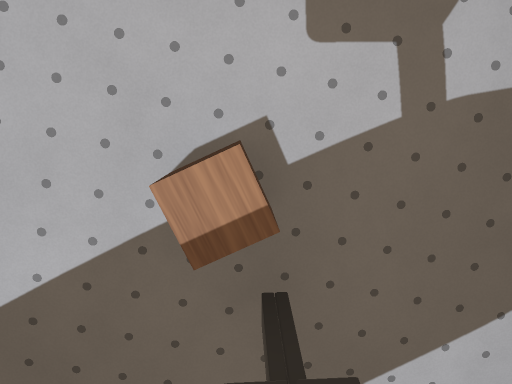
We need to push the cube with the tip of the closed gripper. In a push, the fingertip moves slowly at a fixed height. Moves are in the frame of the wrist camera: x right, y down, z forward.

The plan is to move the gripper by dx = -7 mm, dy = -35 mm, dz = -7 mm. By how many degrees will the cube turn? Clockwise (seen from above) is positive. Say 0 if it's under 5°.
-25
